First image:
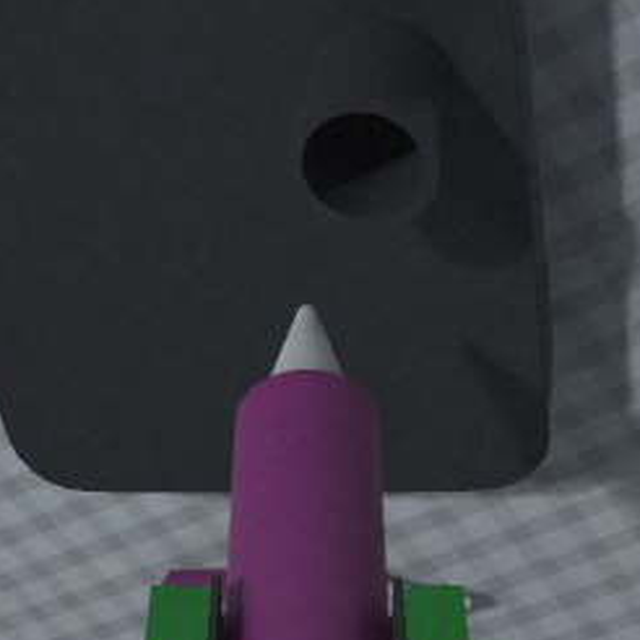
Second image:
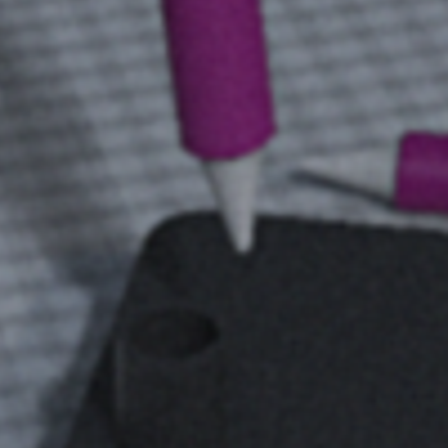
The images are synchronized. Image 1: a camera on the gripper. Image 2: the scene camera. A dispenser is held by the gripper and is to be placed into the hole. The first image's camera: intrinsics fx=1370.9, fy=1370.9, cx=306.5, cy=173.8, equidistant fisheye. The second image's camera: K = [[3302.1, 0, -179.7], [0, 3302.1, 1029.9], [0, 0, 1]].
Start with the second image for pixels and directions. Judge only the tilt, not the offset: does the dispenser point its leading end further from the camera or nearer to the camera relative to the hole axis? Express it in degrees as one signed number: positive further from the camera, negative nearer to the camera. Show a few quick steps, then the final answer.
If it were straight, the dispenser would be seen about 58° from end-on
It's seen about 62° from end-on
Its tail end leans 62 - 58 = 4° further from the camera, so its leading end points nearer to the camera
=> -4
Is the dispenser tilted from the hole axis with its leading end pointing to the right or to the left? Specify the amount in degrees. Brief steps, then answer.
Leading end at [242, 247]
30 mm back along its center line: [217, 59]
If it were straight, that would be at [248, 63]
The difference has a component of 30.8 px to the left
At about 7.06 px/mm, that's 30.8 / 7.06 = 4.4 mm
Its tail end leans asin(4.4 / 30) = 8° that way, so its leading end points to the right
=> 8 deg right
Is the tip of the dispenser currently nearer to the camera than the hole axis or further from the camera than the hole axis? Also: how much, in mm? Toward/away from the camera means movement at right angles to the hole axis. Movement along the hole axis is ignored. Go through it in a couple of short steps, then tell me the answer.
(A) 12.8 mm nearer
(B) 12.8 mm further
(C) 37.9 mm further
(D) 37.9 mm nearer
The second image: leading end at [242, 247], hole at [173, 332]
The first image: leading end at [306, 312], hole at [362, 166]
Let g be the gap along the axis, d the offset away from the second image's camera, and s the offset to the right in the second image
s ≈ 9.9 mm
In the second image it looks 12.4 mm out along the axis: 0.83 g + 0.55 d - 0.01 s = 12.4
In the first image it looks -2.1 mm across the axis (right is positive): 0.5 d - 0.86 s = -2.1
Solving: g = 6.6 mm, d = 12.8 mm
=> B
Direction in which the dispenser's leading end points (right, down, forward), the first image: [0.00, -0.53, 0.85]
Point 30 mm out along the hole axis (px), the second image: [176, 152]
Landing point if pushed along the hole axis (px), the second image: [241, 285]
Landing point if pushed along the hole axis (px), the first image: [316, 278]
